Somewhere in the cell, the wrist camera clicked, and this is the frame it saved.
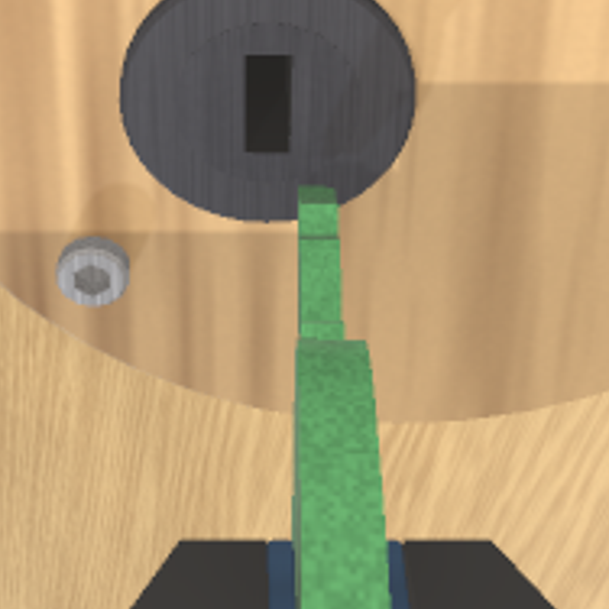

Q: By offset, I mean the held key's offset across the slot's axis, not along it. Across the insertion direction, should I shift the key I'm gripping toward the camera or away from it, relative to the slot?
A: I should shift it toward the camera.
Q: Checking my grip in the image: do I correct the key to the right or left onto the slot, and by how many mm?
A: Left, 3.1 mm
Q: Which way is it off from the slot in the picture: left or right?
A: Right
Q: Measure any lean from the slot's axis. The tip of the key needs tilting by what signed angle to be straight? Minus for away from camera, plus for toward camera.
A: -3°
